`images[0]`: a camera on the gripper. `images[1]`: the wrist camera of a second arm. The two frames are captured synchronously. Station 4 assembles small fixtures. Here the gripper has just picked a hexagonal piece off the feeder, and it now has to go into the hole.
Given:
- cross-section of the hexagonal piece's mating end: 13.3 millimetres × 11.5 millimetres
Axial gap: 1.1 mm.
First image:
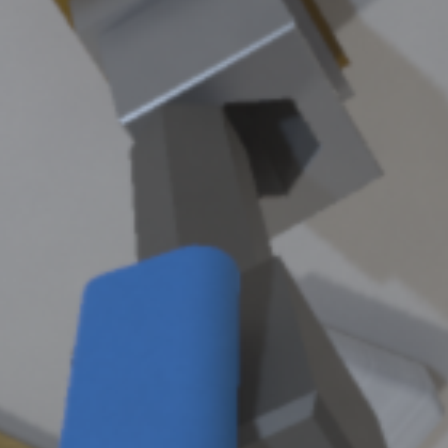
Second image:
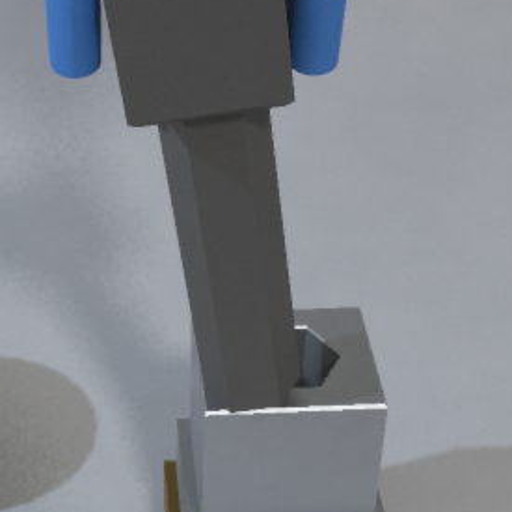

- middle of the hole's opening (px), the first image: (257, 151)
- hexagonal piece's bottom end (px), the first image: (188, 150)
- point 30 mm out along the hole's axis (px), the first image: (324, 303)
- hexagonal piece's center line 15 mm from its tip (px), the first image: (197, 209)
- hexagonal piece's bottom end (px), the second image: (252, 381)
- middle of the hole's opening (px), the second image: (285, 356)
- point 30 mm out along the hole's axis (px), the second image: (298, 171)
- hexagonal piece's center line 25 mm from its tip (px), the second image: (230, 234)
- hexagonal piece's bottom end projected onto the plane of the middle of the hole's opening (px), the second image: (251, 387)
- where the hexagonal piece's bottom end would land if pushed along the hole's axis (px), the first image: (186, 145)
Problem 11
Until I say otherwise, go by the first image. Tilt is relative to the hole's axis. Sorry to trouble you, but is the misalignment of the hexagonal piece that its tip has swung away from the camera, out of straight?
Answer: Yes
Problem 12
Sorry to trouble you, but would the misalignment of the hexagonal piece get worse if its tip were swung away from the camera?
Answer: Yes
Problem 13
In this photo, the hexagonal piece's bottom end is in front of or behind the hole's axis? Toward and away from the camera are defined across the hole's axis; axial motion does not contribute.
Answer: in front
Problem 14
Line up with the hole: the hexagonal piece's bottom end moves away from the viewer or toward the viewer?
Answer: away
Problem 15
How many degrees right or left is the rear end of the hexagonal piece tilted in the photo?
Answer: 4° left.
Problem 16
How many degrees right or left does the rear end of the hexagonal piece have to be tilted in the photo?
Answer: 4° right.
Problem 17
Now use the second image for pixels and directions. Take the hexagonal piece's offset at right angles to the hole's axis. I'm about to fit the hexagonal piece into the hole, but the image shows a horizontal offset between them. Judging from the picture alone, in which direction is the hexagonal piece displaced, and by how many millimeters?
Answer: Left, 4 mm.
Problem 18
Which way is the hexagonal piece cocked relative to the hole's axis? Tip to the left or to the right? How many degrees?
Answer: right, 8 deg
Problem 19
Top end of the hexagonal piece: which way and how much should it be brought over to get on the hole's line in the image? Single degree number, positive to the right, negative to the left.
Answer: 8°
